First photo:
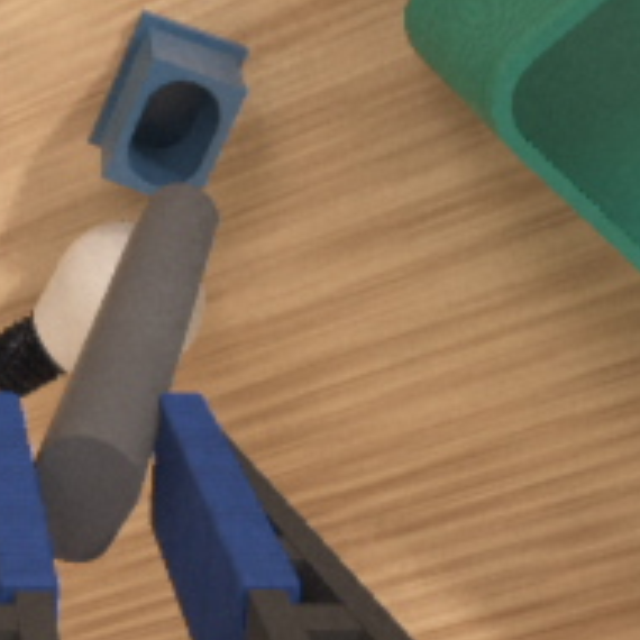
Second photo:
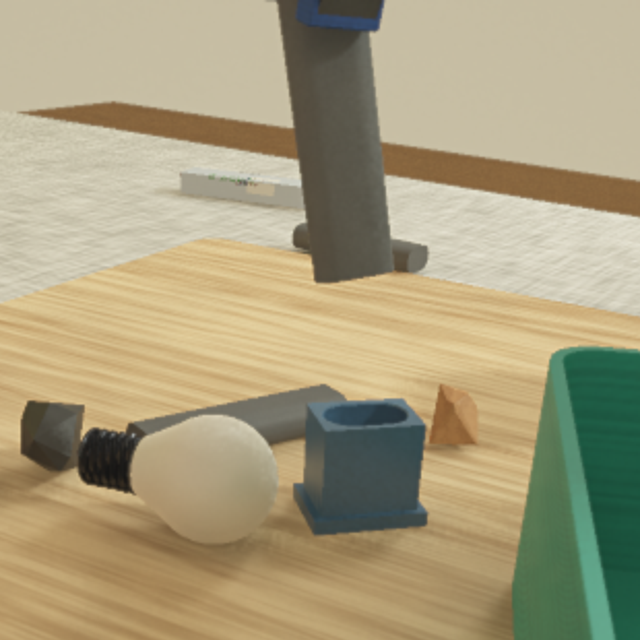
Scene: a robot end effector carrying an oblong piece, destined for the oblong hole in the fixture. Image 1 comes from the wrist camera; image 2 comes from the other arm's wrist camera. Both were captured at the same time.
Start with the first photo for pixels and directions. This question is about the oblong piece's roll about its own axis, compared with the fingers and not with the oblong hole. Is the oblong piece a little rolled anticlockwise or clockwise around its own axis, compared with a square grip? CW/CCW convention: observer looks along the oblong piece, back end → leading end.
Clockwise
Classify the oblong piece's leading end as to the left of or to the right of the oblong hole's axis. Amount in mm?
Left, 2.7 mm
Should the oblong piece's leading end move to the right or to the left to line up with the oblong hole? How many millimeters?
Right, 2.7 mm
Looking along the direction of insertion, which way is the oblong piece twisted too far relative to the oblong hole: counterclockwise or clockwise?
clockwise
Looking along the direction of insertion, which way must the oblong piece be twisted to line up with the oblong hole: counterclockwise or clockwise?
counterclockwise
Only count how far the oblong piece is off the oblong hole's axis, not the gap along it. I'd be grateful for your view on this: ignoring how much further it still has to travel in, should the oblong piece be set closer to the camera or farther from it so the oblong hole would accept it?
closer
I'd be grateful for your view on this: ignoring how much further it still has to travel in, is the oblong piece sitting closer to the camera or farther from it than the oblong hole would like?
farther
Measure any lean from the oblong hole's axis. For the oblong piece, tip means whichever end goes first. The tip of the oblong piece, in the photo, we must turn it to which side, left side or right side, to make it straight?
left
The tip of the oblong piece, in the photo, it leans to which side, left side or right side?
right
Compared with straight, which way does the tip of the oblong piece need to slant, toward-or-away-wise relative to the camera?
Away from the camera
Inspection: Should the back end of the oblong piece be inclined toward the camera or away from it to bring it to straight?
The back end should be inclined 2° toward the camera.
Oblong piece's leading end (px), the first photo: [171, 233]
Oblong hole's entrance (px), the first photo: [173, 135]
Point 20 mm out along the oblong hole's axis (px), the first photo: [180, 177]
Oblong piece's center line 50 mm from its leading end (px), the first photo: [98, 439]
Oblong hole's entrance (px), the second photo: [365, 413]
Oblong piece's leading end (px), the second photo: [354, 276]
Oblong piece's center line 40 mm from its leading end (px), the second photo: [329, 71]
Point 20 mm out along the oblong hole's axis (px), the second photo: [372, 329]
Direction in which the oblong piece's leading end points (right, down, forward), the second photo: [0.14, 0.91, 0.40]
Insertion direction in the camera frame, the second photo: [-0.04, 0.85, 0.52]
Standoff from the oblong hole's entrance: 31.7 mm
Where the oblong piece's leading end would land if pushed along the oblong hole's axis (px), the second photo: [345, 414]
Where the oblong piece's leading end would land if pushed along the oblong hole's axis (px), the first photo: [161, 159]
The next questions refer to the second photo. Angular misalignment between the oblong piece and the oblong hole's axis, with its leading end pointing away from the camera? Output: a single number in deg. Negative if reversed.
-7
